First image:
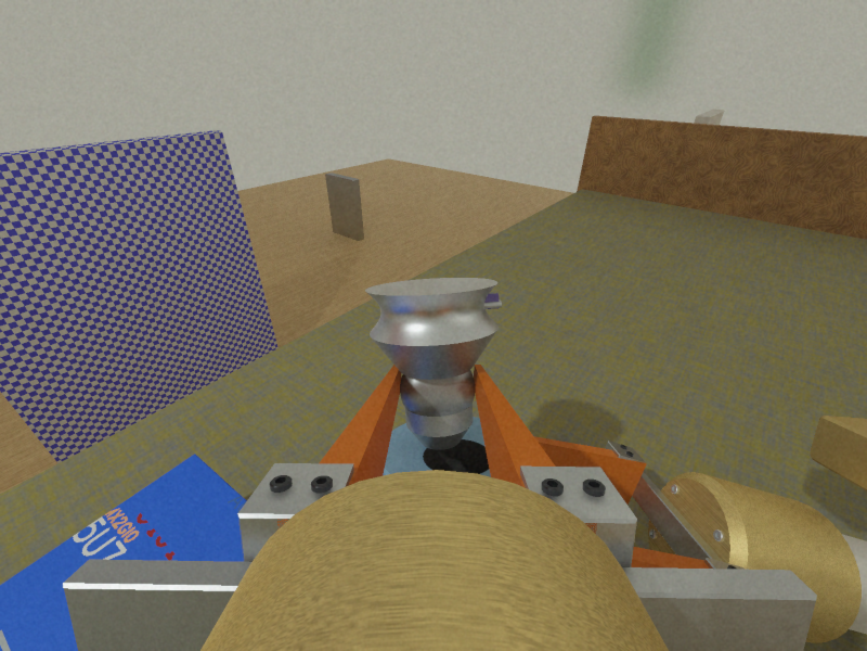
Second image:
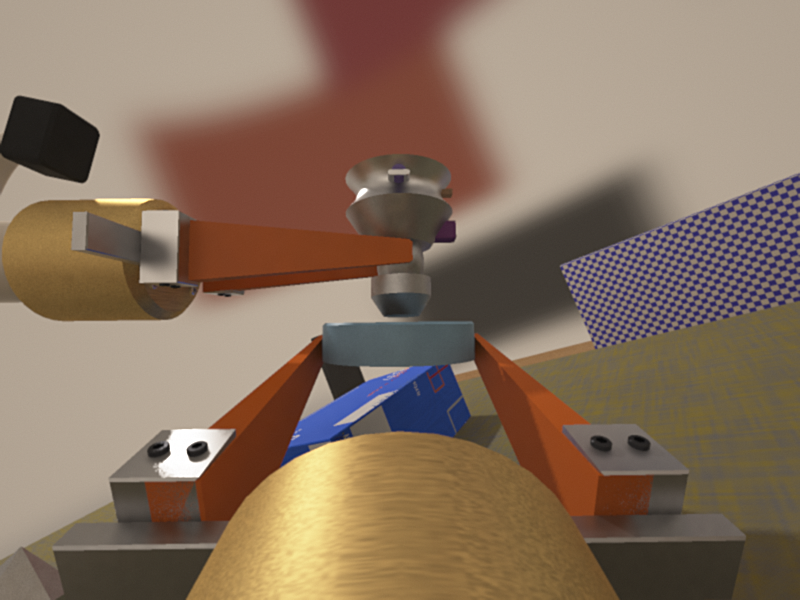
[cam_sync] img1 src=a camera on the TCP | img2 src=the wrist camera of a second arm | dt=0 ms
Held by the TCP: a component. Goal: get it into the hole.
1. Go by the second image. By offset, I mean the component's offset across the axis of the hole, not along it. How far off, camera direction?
8 mm too far from the camera.
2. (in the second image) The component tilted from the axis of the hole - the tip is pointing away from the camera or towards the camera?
Towards
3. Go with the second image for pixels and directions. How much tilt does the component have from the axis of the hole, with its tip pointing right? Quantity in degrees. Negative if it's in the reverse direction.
1
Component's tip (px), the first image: (440, 439)
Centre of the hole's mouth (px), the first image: (458, 456)
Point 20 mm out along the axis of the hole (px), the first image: (459, 416)
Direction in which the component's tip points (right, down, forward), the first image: [0.06, 0.97, 0.22]
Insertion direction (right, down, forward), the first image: [-0.01, 0.98, 0.21]
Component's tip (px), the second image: (401, 315)
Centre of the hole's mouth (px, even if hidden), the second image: (383, 322)
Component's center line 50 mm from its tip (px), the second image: (399, 224)
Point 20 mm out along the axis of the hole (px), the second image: (383, 283)
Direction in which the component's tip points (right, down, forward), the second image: [0.02, 0.99, -0.13]
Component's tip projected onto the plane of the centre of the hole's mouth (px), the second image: (401, 322)
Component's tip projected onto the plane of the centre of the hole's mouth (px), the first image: (440, 445)
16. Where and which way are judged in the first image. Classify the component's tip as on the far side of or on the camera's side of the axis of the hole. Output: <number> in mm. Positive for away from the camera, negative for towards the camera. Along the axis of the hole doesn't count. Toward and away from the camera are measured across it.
9
